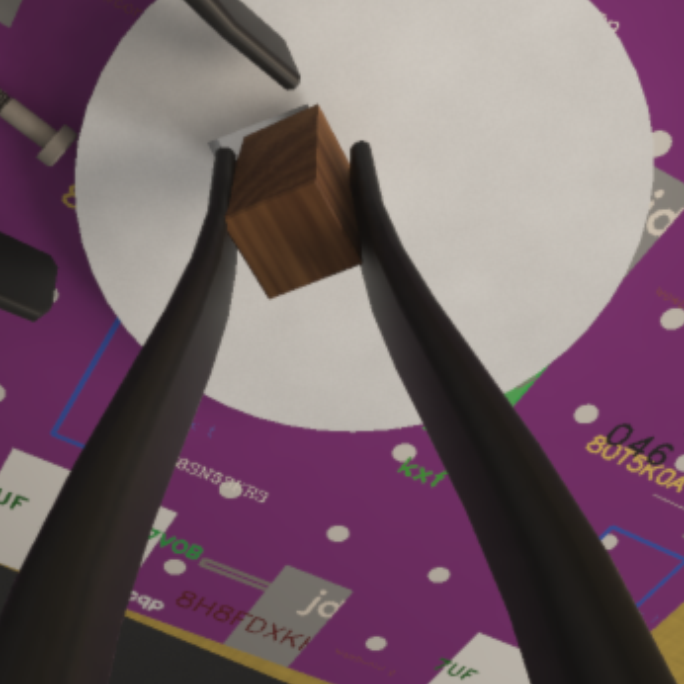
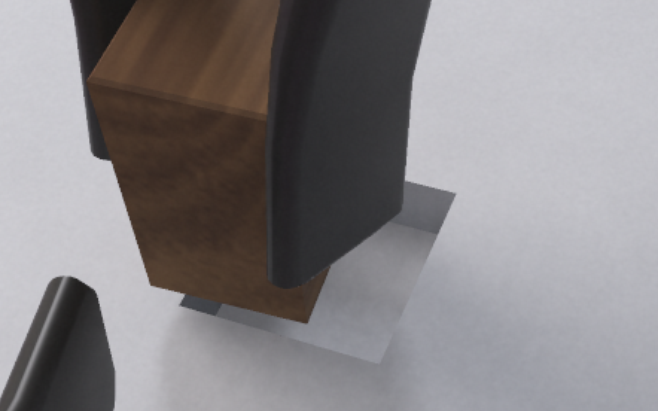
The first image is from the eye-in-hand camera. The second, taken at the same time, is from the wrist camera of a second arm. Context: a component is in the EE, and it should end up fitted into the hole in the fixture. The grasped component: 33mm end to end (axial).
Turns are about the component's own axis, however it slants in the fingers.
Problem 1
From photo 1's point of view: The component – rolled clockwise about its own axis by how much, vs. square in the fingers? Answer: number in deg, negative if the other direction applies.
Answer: -25
